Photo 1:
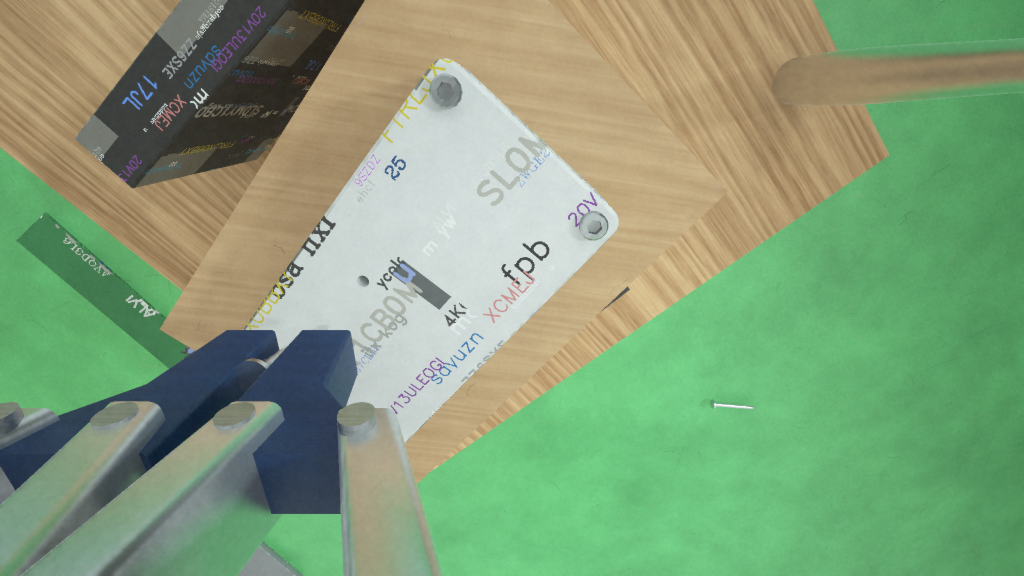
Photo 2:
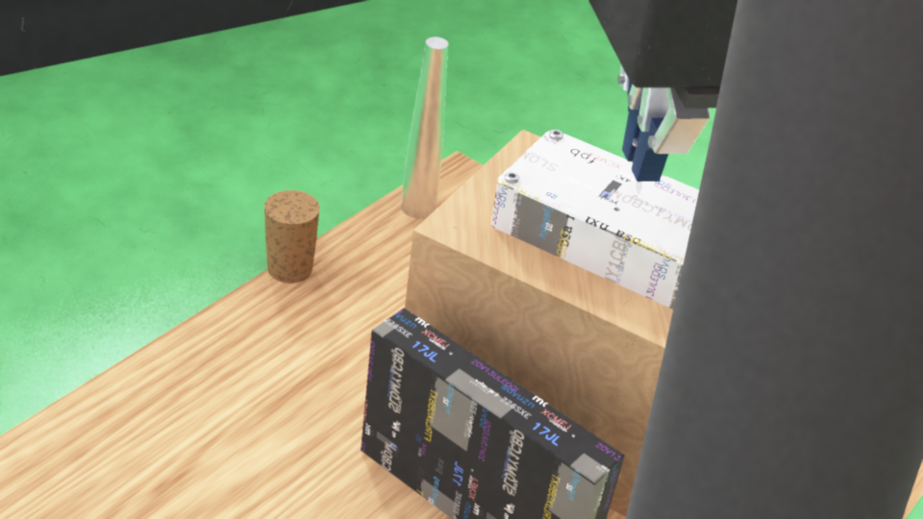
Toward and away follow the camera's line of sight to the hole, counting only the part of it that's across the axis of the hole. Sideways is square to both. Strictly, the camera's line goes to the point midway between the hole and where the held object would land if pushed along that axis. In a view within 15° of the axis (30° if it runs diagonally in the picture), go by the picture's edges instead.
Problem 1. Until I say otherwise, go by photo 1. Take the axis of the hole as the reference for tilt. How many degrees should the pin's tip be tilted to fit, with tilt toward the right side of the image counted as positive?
-8°

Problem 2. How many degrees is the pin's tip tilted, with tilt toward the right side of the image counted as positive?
8°

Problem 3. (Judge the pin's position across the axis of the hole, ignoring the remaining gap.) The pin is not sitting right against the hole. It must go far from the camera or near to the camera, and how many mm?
Near to the camera, by 8 mm.

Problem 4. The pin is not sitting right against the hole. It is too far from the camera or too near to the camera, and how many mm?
Too far from the camera, by 8 mm.

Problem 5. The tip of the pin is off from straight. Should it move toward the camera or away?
toward

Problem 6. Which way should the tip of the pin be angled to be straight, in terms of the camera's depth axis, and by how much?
Toward the camera, 8°

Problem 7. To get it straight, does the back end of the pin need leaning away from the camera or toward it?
Away from the camera
